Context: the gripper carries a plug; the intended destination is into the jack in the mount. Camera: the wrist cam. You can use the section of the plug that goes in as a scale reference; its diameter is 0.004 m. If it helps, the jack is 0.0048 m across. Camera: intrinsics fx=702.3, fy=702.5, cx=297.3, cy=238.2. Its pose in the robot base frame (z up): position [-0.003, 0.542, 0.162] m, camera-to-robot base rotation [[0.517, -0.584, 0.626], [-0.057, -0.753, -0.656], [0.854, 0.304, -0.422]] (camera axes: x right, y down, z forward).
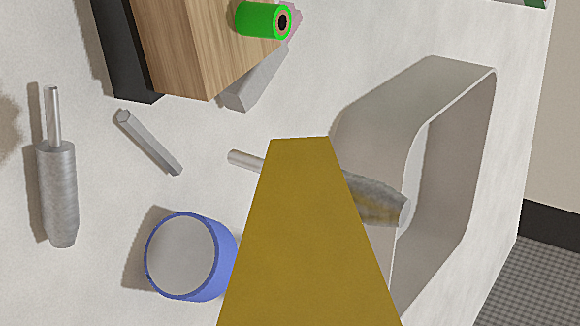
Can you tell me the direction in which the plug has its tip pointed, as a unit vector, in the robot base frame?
[-0.01, 0.02, -1.00]
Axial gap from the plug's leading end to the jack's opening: 10.3 mm
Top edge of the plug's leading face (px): [231, 150]

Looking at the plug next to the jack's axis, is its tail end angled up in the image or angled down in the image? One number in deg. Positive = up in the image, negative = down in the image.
-5

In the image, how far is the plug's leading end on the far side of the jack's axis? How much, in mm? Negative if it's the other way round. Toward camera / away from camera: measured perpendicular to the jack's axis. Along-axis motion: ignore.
-31.3

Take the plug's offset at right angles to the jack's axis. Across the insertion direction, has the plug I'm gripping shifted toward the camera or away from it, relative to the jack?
It has shifted toward the camera.
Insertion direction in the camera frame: [-0.85, -0.24, 0.48]
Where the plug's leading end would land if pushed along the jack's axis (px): [199, 148]

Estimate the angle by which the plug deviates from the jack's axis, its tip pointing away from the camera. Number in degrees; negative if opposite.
-4

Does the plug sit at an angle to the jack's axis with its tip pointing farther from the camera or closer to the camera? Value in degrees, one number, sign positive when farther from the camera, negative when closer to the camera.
-4
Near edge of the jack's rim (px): [278, 21]
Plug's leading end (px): [230, 155]

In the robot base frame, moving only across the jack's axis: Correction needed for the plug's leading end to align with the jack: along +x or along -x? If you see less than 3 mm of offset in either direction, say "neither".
+x

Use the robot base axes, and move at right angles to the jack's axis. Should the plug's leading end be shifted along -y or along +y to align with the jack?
+y

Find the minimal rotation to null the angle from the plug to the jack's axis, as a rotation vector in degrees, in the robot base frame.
[-6, 0, 0]
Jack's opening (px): [282, 22]
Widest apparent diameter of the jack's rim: 17 px
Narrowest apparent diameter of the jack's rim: 9 px
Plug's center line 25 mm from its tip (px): [311, 182]
